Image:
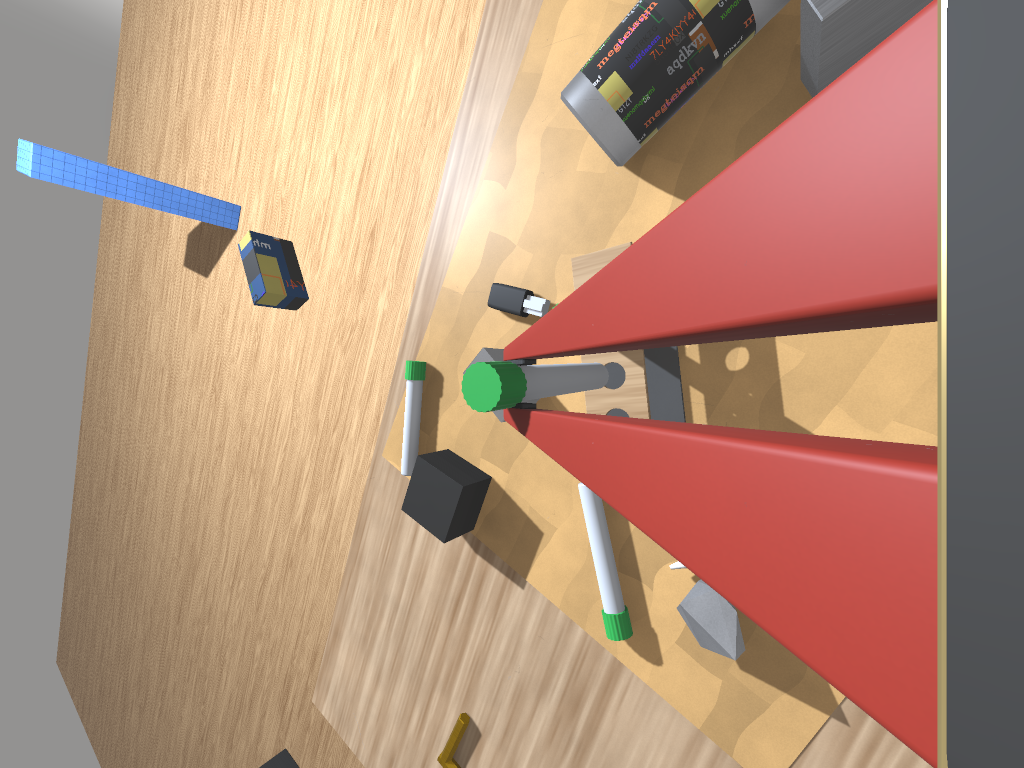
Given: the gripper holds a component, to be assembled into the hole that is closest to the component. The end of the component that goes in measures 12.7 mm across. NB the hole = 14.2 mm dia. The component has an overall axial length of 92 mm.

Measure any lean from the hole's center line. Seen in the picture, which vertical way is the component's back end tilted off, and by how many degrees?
Down, 2°
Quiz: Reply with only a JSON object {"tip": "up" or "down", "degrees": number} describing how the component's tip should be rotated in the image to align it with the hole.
{"tip": "down", "degrees": 2}
